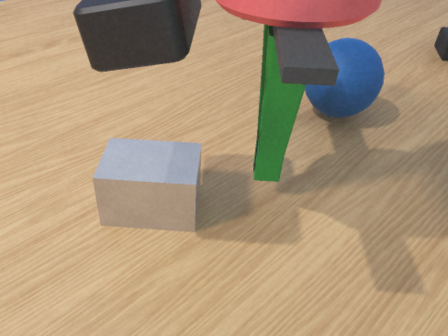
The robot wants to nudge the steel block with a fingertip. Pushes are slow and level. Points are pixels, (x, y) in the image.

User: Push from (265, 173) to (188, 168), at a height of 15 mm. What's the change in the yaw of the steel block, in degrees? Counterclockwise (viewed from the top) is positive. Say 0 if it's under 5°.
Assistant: 9
